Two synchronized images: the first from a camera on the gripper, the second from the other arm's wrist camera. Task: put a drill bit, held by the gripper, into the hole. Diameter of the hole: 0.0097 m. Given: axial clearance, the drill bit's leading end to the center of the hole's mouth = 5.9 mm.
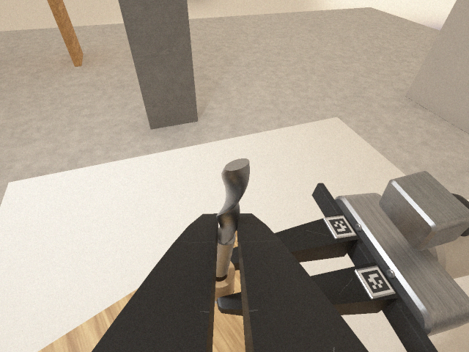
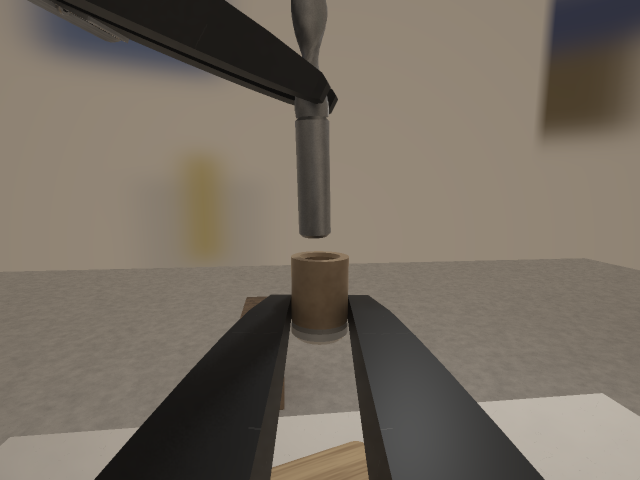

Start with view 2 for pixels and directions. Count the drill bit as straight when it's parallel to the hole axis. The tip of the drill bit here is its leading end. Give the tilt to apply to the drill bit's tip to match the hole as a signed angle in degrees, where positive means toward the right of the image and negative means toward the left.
-1.7°

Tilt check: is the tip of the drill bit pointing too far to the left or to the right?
right

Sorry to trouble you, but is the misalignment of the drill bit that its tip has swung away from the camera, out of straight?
Yes
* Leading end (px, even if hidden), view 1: (219, 269)
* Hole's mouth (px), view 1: (219, 271)
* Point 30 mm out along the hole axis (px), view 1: (217, 240)
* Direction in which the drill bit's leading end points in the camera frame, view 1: [-0.12, 0.70, 0.70]
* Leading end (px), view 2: (314, 235)
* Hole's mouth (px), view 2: (320, 256)
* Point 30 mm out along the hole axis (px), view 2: (321, 149)
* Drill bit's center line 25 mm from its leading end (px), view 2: (312, 145)
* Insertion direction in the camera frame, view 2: [-0.01, 0.99, 0.14]
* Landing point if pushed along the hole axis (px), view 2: (314, 255)
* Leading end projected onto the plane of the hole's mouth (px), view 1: (219, 274)

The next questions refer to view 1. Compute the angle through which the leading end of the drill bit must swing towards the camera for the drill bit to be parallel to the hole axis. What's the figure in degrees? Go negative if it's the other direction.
0.9
